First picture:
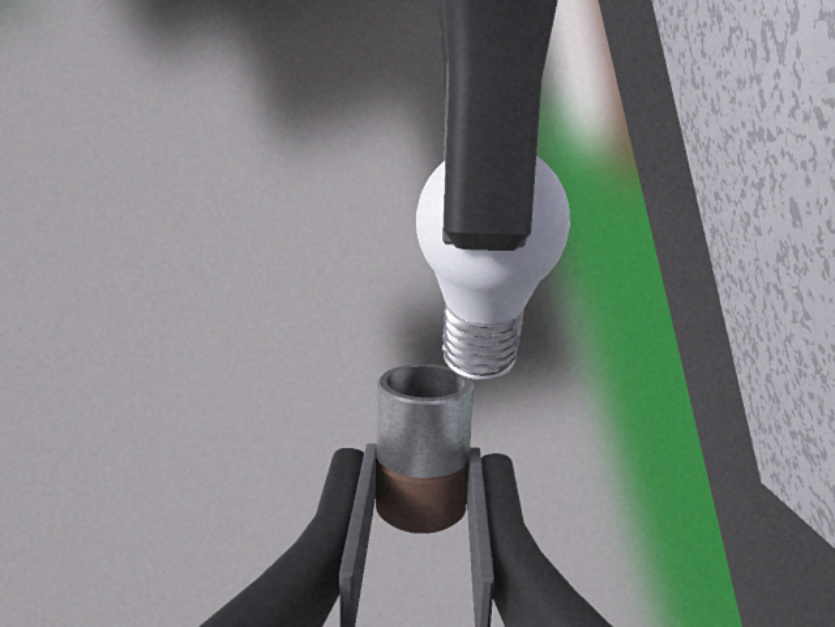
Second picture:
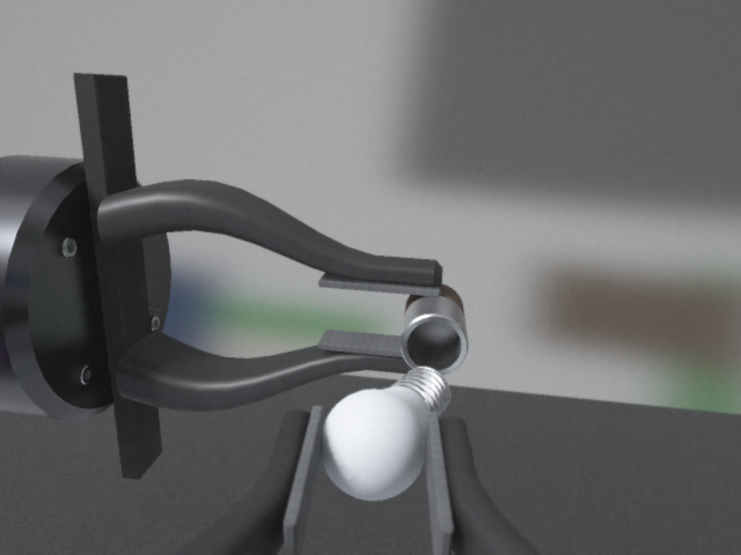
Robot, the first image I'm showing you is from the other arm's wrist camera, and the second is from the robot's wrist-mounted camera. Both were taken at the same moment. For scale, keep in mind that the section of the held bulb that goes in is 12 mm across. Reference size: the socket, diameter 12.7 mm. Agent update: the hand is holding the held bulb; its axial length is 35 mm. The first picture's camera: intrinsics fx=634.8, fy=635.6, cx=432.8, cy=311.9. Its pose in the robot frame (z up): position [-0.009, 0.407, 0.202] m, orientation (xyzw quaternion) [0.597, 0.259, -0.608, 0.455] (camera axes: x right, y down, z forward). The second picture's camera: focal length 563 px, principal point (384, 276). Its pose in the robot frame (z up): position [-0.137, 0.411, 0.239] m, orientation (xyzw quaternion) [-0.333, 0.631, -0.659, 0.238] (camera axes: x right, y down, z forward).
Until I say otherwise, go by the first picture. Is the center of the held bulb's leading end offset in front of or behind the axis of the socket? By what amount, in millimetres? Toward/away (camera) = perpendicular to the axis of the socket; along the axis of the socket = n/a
in front, 0.5 mm
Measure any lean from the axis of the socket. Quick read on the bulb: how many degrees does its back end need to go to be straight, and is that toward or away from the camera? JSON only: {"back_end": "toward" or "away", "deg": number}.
{"back_end": "away", "deg": 23.7}
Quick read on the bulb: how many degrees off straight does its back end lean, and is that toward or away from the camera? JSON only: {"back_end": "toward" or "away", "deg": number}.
{"back_end": "toward", "deg": 23.7}
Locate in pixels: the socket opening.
(425, 381)
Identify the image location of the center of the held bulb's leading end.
(479, 355)
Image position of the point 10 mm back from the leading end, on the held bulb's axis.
(484, 307)
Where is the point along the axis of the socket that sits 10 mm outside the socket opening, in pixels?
(427, 322)
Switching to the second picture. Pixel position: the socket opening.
(434, 346)
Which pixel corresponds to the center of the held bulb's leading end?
(427, 389)
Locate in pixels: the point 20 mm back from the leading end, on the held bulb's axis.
(386, 431)
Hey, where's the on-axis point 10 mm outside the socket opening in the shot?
(433, 366)
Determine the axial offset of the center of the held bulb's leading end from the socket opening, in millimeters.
5.2 mm
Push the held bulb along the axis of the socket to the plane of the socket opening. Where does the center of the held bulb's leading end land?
(428, 378)
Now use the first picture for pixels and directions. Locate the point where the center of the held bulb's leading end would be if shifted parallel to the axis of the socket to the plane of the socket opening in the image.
(477, 385)
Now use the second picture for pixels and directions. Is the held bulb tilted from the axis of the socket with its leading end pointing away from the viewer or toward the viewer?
away
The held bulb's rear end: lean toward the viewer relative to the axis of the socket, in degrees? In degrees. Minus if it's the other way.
1.9
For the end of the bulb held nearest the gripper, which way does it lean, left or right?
left
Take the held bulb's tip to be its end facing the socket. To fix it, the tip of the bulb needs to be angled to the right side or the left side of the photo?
It needs to be angled to the left side.
